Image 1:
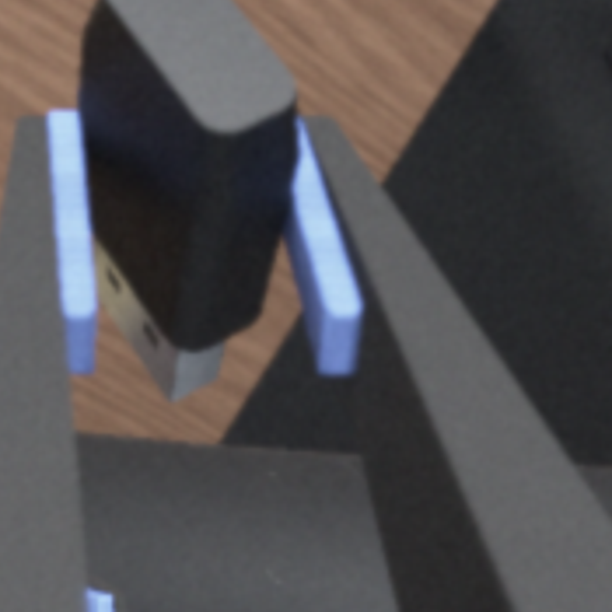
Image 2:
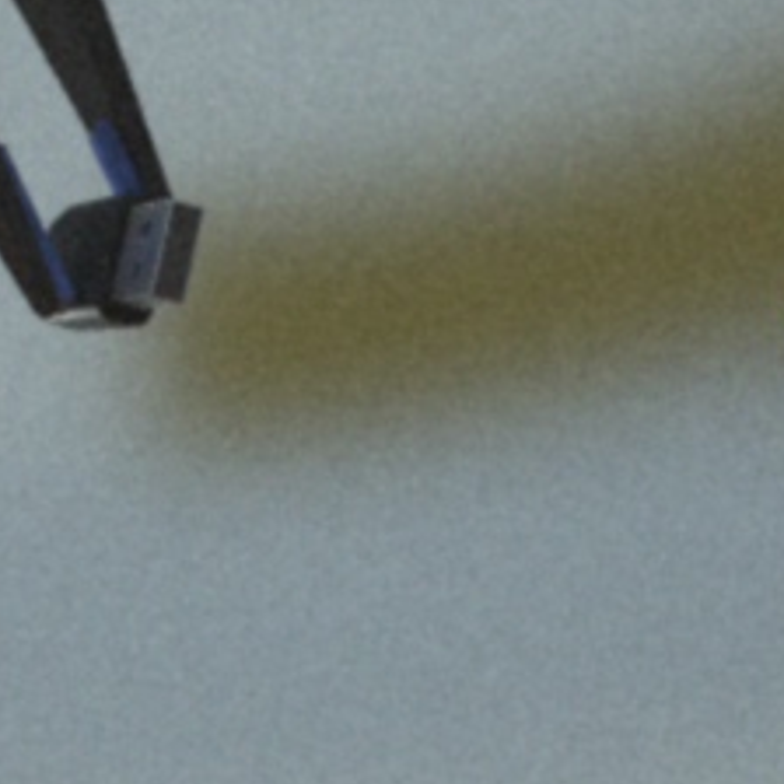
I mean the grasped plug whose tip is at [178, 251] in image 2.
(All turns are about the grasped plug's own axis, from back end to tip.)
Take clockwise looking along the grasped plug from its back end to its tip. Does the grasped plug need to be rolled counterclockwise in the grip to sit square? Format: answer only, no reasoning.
no
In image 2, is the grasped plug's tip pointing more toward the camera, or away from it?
toward
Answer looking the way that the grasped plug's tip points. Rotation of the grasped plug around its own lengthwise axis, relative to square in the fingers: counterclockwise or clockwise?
counterclockwise
